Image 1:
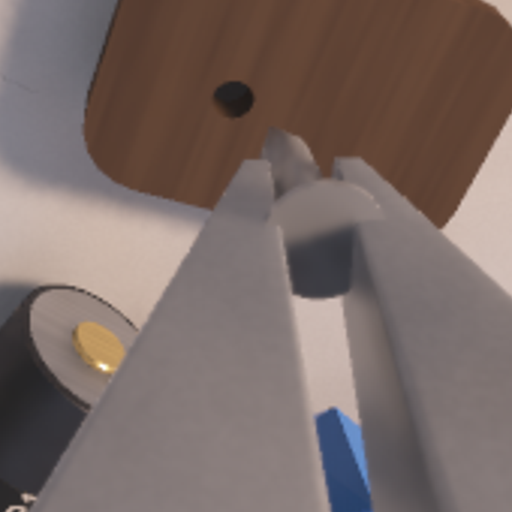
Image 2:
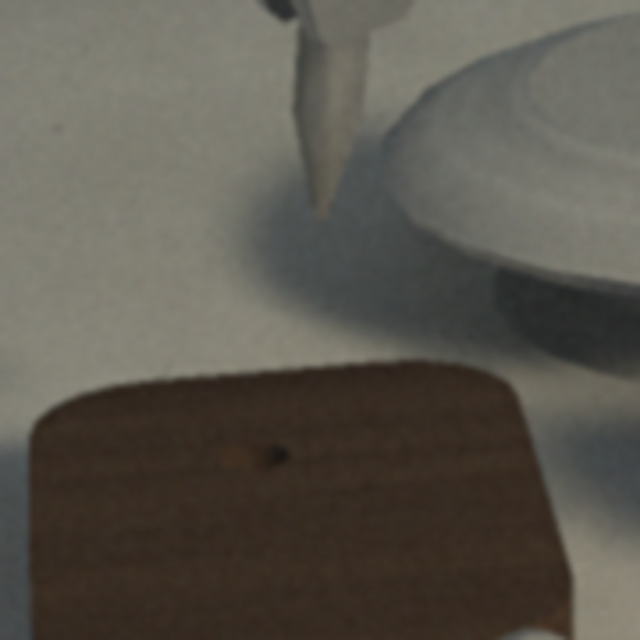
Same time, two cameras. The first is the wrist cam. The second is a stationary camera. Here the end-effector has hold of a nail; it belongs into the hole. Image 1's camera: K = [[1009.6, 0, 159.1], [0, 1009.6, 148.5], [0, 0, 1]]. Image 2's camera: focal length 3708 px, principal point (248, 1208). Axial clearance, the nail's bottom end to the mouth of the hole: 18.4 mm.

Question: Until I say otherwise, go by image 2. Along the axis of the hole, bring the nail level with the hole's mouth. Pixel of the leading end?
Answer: (333, 453)
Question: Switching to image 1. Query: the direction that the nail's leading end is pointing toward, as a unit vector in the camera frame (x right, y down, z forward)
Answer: [-0.07, -0.39, 0.92]
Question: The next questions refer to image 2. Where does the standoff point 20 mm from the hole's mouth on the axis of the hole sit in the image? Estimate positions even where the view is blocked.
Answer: (235, 201)
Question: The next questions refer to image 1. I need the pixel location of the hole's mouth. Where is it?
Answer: (233, 99)
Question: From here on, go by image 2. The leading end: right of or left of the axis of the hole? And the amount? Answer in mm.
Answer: right, 6.1 mm
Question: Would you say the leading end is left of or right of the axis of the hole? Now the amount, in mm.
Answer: right, 6.1 mm
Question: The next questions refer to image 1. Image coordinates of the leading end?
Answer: (271, 129)
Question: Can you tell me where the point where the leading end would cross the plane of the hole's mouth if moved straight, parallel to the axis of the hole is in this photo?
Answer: (253, 60)
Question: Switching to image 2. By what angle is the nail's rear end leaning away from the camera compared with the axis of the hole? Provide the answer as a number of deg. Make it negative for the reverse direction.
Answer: 0
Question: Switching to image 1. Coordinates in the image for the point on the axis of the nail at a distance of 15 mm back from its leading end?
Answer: (297, 185)
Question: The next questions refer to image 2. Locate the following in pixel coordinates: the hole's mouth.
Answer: (253, 456)
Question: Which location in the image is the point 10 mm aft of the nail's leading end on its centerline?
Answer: (330, 83)
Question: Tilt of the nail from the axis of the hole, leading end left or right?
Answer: left
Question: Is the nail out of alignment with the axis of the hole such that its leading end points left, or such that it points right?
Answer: left
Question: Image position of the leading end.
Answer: (319, 218)
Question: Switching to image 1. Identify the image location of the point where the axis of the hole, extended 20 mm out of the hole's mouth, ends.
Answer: (249, 179)
